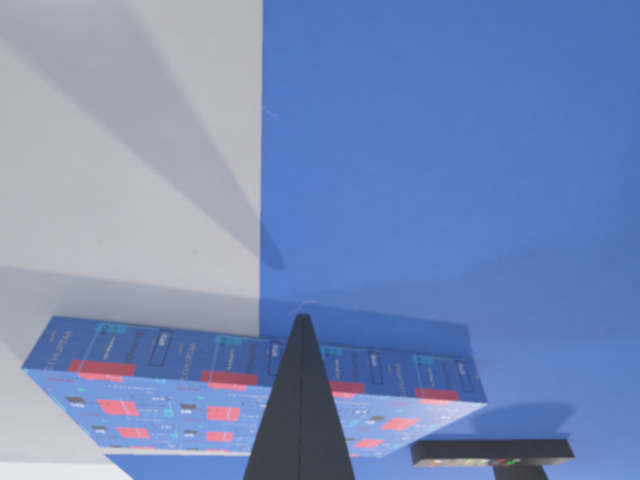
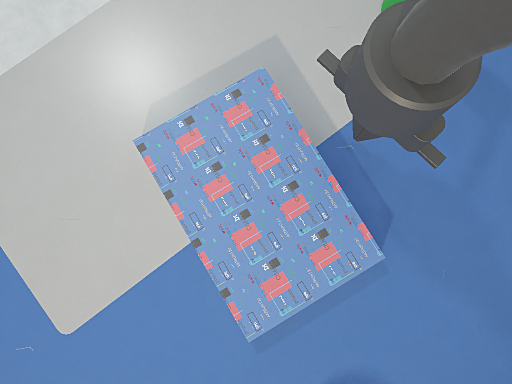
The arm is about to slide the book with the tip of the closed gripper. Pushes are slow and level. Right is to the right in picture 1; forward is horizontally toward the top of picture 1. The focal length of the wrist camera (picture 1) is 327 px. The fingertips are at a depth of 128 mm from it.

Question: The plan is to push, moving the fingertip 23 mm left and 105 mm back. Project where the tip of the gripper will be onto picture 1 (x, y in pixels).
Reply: (273, 402)

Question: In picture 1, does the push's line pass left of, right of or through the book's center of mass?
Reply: Through it

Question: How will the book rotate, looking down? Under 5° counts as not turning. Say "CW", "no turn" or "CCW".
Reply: no turn

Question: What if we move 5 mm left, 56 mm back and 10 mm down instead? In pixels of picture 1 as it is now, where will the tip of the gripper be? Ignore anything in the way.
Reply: (298, 353)

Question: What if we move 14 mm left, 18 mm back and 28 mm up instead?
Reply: (266, 407)
